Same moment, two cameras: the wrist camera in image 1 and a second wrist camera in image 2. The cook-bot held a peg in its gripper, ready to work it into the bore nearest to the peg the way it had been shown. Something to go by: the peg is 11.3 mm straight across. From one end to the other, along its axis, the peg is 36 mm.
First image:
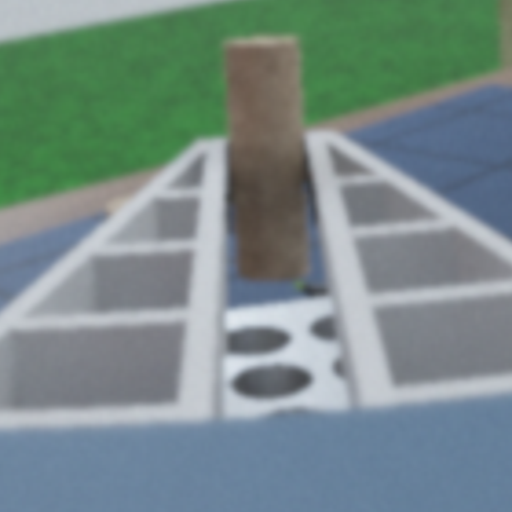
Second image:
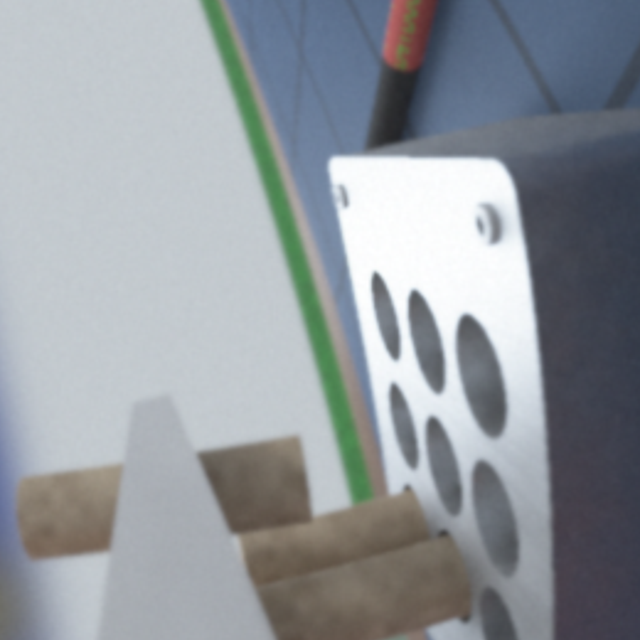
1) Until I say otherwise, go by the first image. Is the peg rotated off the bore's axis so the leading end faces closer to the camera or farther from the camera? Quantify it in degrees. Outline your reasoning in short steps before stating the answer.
If it were straight, the peg would be seen about 69° from end-on
It's seen about 75° from end-on
Its rear end leans 75 - 69 = 6° farther from the camera, so its leading end points closer to the camera
=> Closer, 6°
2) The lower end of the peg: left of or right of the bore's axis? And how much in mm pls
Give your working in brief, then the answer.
Leading end at (273, 272), bore at (271, 380)
Gap along the axis ≈ 17.3 mm
Pushed straight in, it lands at (281, 371)
Its miss has a component of 10.7 px right
Scale that way ≈ 6.32 px/mm
Offset = 10.7 / 6.32 = 1.7 mm
=> Right, 1.7 mm
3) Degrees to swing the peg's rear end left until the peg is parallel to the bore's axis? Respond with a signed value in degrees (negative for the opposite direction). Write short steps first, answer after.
Leading end at (273, 272)
30 mm back along its center line: (263, 81)
If it were straight, that would be at (259, 84)
The difference has a component of 4.6 px right
At about 6.64 px/mm, that's 4.6 / 6.64 = 0.7 mm
Its rear end leans asin(0.7 / 30) = 1° that way, so its leading end points left
=> +1
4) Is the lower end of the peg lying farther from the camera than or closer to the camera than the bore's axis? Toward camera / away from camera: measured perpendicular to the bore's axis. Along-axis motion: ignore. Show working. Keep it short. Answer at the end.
The first image: leading end at (273, 272), bore at (271, 380)
The second image: leading end at (306, 478), bore at (442, 466)
Let g be the gap along the axis, d the offset away from the first image's camera, and s the offset to the right in the first image
s ≈ 1.7 mm
In the first image it looks 16.8 mm out along the axis: 0.9 g + 0.44 d = 16.8
In the second image it looks -3.1 mm across the axis (down is positive): -0.57 d - 0.82 s = -3.1
Solving: g = 17.2 mm, d = 3.0 mm
=> Farther
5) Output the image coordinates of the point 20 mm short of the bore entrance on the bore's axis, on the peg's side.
(261, 263)
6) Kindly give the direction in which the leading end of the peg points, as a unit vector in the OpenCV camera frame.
[0.05, 1.00, 0.04]
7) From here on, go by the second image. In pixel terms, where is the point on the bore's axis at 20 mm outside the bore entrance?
(291, 507)
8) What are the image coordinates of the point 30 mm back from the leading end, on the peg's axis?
(74, 513)
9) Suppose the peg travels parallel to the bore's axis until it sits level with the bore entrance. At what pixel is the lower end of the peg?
(433, 443)
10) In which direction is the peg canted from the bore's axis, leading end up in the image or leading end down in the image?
Down
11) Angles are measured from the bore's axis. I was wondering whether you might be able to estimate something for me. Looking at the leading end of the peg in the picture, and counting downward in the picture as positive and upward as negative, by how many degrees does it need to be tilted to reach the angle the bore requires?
-5°
